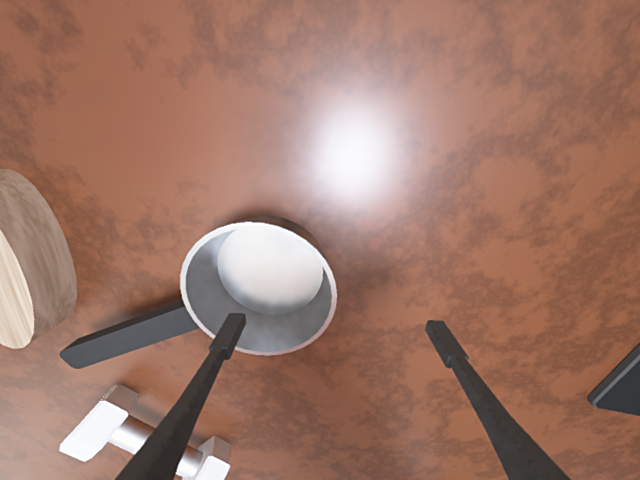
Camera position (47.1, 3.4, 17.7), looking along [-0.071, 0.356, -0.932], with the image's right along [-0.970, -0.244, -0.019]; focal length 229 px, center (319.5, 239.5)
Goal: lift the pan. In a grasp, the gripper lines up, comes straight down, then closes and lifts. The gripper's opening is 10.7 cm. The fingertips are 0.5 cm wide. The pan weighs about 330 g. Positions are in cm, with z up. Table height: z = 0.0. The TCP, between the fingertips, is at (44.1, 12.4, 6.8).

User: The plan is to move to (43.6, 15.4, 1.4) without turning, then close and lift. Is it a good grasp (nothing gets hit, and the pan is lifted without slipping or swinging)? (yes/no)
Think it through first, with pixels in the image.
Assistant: Open fingertips: (267, 304) and (391, 308)
Their height above the table: 1.4 cm
Way in: clear.
The fingers overlap it by 2.6 cm from their tips.
Width at the pads: 1.1 cm
Once gripped, the pads press on it about 25° from head-on.
Weight: about 330 g
Center of mass: (252, 284), 6.1 cm horizontally from the middle of where it's gripped
That's more twist than the pads can resist.
Answer: no

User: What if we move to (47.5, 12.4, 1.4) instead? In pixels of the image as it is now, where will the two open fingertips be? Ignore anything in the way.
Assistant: (225, 264) and (357, 268)

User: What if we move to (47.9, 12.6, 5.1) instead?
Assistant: (196, 291) and (359, 297)

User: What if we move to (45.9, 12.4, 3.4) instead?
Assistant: (236, 282) and (383, 287)

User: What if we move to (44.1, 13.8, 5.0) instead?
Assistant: (251, 317) and (406, 322)
